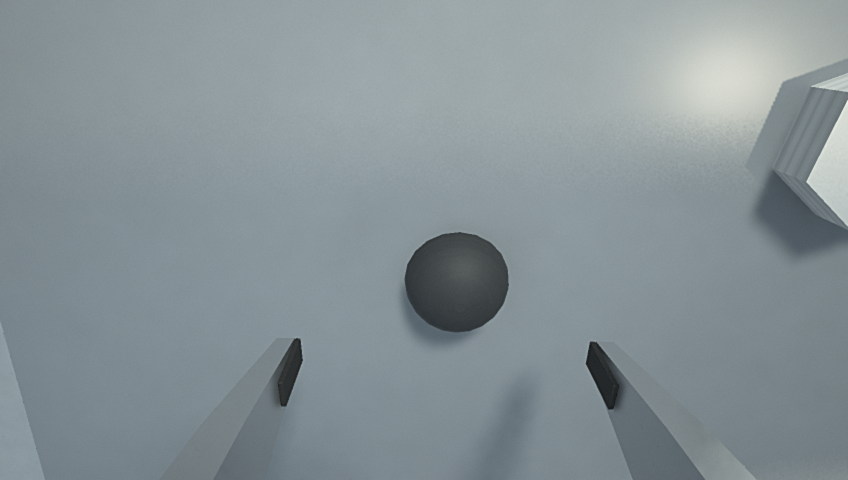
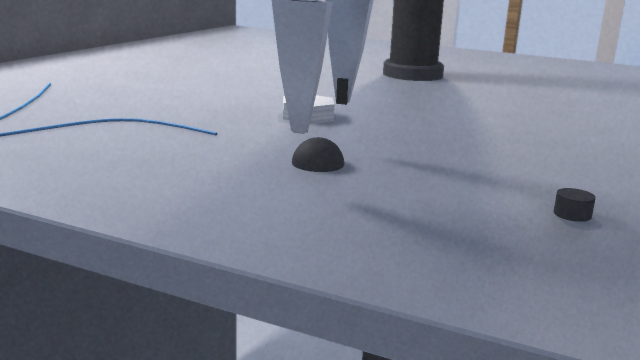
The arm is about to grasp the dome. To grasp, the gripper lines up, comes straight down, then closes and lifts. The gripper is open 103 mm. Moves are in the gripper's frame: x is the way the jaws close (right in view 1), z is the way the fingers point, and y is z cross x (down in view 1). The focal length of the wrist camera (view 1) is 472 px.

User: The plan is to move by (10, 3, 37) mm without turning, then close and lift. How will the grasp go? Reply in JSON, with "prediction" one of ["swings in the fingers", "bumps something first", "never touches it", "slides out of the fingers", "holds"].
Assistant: {"prediction": "holds"}
